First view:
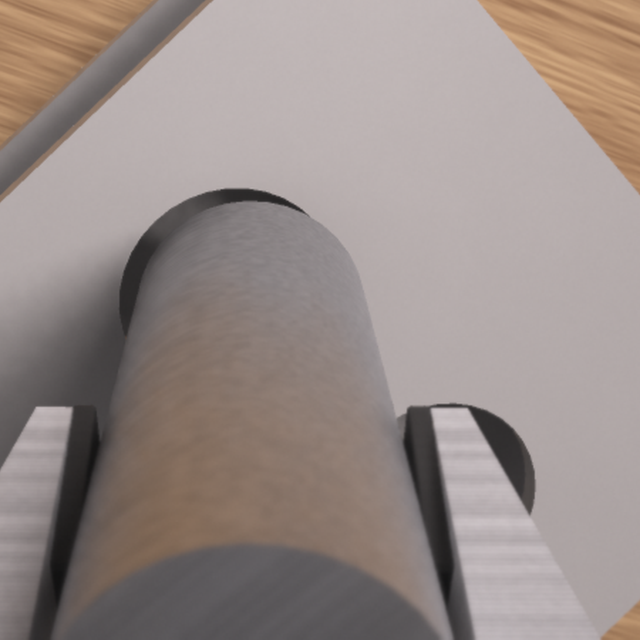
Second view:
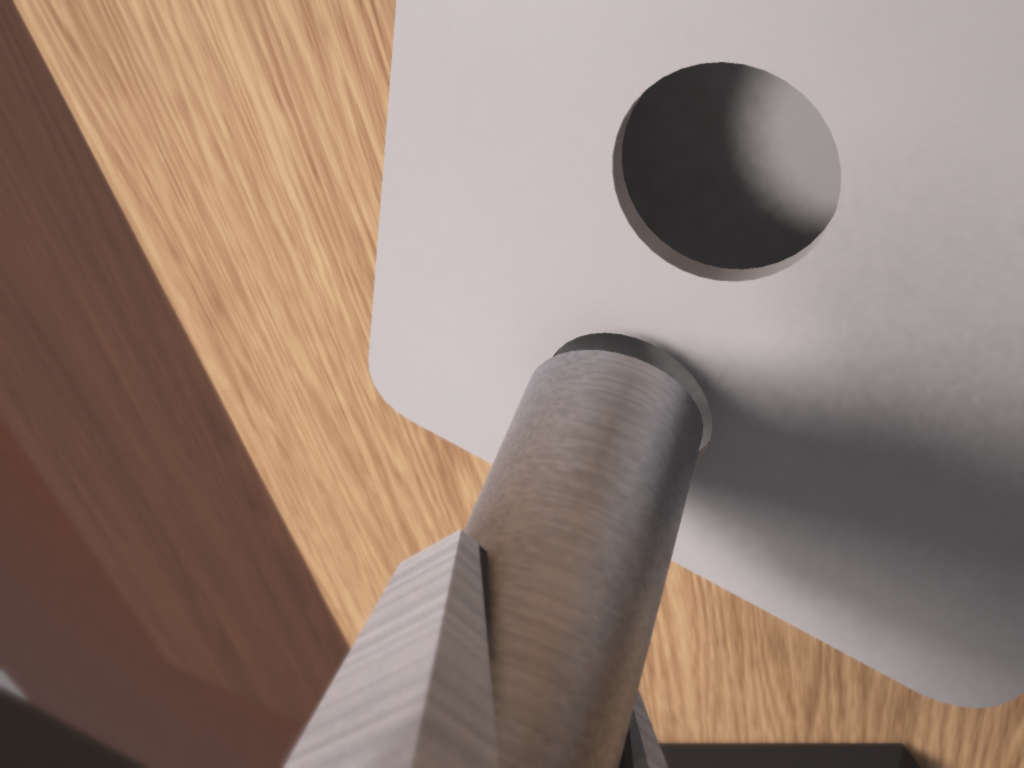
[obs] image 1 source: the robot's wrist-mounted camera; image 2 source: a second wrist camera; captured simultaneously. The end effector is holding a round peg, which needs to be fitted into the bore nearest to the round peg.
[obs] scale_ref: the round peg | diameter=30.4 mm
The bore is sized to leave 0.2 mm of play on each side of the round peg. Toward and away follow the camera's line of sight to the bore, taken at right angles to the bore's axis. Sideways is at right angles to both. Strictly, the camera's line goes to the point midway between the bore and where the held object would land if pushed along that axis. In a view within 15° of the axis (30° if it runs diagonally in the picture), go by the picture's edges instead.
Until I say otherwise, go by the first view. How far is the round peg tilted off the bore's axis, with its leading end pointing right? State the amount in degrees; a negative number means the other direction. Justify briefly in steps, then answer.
Leading end at (251, 310)
50 mm back along its center line: (251, 517)
If it were straight, that would be at (362, 503)
The difference has a component of 103.4 px left
At about 10.86 px/mm, that's 103.4 / 10.86 = 9.5 mm
Its back end leans asin(9.5 / 50) = 11° that way, so its leading end points right
Answer: +11
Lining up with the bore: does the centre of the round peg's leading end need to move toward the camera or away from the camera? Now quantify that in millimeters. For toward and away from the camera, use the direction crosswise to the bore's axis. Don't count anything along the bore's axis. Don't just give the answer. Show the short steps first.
The first view: leading end at (251, 310), bore at (231, 296)
The second view: leading end at (612, 414), bore at (624, 407)
Let g be the gap along the axis, d the offset away from the first view's camera, and s the offset to the right in the first view
s ≈ 1.4 mm
In the first view it looks 2.8 mm out along the axis: 0.39 g + 0.92 d - 0.01 s = 2.8
In the second view it looks 2.0 mm out along the axis: 0.7 g - 0.71 d - 0.1 s = 2.0
Solving: g = 4.3 mm, d = 1.2 mm
Answer: toward, 1.2 mm
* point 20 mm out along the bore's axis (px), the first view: (263, 354)
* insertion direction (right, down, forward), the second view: [0.46, -0.59, 0.66]
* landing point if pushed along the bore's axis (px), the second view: (621, 399)
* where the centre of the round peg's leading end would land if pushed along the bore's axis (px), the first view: (244, 299)
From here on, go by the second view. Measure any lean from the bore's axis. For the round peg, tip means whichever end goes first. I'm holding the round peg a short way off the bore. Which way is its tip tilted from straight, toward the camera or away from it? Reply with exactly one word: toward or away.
toward
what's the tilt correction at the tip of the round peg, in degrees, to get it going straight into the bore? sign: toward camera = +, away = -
-6°
